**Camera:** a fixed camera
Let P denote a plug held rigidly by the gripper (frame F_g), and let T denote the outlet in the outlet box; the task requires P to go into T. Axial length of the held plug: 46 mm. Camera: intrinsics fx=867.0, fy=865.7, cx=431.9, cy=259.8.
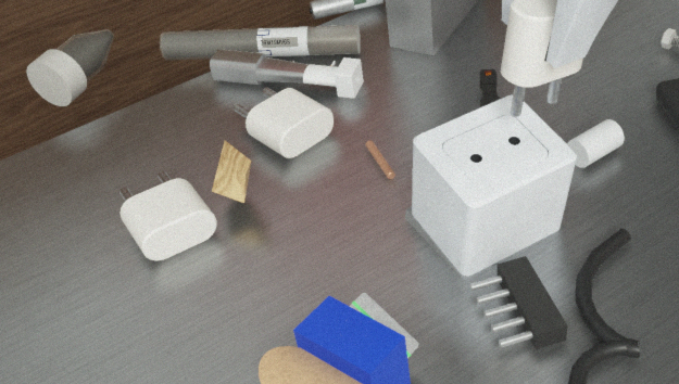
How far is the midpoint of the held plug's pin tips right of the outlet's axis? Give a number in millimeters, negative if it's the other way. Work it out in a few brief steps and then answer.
Leading end at (533, 108), outlet at (495, 149)
Gap along the axis ≈ 13.3 mm
Pushed straight in, it lands at (529, 131)
Its miss has a component of 31.2 px right
Scale that way ≈ 2.45 px/mm
Offset = 31.2 / 2.45 = 12.7 mm
So: 12.7
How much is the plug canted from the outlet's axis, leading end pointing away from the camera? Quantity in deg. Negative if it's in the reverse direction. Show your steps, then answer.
Leading end at (533, 108)
30 mm back along its center line: (546, 41)
If it were straight, that would be at (543, 48)
The difference has a component of 8.8 px farther from the camera
At about 1.72 px/mm, that's 8.8 / 1.72 = 5.1 mm
Its rear end leans asin(5.1 / 30) = 10° that way, so its leading end points closer to the camera
So: -10
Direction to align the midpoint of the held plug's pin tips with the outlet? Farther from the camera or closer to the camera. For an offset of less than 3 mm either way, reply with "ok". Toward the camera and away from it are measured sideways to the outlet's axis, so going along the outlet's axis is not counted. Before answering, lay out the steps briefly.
Leading end at (533, 108), outlet at (495, 149)
Gap along the axis ≈ 13.3 mm
Pushed straight in, it lands at (529, 131)
Its miss has a component of 22.0 px farther from the camera
Scale that way ≈ 1.74 px/mm
Offset = 22.0 / 1.74 = 12.6 mm
So: closer
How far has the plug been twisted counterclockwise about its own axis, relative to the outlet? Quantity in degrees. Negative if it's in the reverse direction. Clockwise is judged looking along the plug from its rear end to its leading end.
2
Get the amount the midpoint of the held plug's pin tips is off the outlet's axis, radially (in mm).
17.9
